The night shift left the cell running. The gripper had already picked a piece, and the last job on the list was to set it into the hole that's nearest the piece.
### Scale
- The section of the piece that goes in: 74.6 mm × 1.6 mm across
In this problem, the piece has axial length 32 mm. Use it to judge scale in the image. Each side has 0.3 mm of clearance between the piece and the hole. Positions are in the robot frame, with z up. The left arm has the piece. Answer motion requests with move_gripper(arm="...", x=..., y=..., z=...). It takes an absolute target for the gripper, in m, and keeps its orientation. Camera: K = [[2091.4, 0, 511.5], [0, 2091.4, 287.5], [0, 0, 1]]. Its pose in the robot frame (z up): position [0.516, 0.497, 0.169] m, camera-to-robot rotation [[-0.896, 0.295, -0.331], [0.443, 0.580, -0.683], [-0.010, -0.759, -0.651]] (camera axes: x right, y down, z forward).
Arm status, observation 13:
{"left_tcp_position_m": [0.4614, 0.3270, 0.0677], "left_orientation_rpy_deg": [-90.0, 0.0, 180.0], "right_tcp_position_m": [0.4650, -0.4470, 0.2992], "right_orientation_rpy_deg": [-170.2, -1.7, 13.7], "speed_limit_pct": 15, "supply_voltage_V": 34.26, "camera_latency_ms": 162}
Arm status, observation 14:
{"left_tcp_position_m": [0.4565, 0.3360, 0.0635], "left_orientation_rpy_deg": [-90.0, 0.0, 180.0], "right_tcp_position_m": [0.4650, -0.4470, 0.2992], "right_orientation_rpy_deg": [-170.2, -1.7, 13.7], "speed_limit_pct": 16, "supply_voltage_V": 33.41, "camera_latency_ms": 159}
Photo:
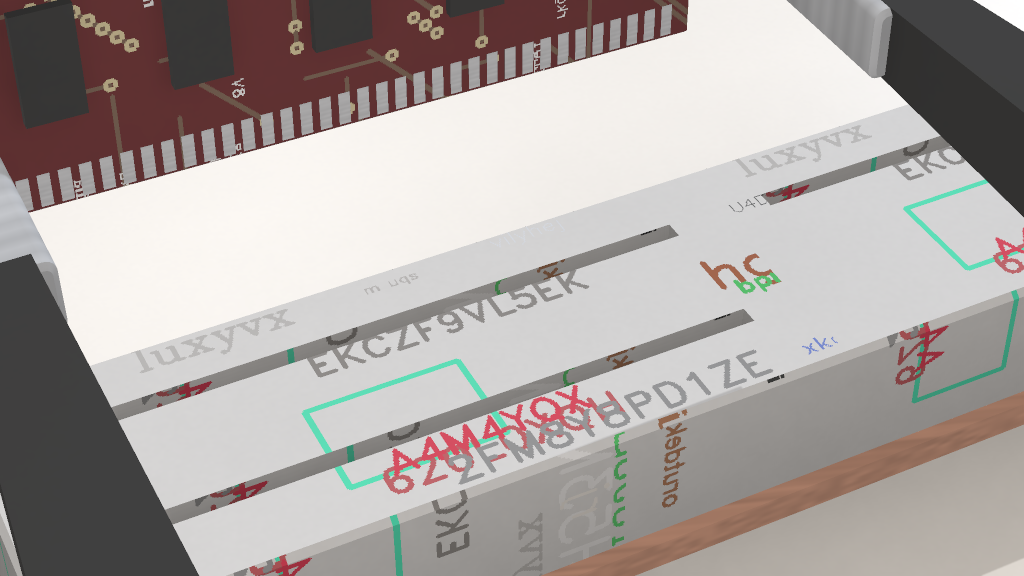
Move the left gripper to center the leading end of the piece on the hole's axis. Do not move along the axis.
move_gripper(arm="left", x=0.4567, y=0.3362, z=0.0635)
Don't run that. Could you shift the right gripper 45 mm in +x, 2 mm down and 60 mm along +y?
move_gripper(arm="right", x=0.5100, y=-0.3870, z=0.2972)
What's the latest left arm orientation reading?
[-90.0, 0.0, 180.0]
